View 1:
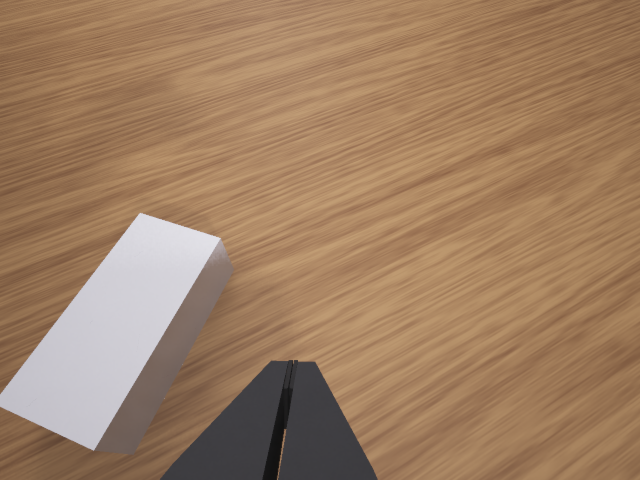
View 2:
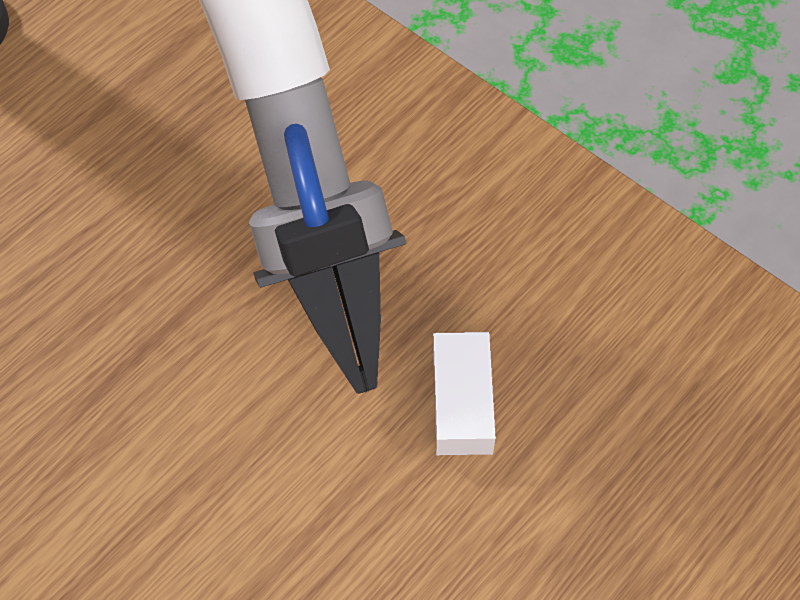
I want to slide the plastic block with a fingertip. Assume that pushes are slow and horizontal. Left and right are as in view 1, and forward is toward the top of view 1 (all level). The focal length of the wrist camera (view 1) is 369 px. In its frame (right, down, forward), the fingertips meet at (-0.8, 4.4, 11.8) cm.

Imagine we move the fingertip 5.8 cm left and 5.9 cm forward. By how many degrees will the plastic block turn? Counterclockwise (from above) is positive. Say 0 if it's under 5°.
42

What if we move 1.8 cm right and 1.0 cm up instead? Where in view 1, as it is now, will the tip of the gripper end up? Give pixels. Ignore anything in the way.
(352, 371)

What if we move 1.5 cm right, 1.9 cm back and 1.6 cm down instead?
(339, 449)

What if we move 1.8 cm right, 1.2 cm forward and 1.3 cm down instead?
(346, 352)

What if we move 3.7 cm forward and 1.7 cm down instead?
(299, 294)

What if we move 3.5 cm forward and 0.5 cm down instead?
(298, 286)

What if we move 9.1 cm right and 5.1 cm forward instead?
(530, 242)
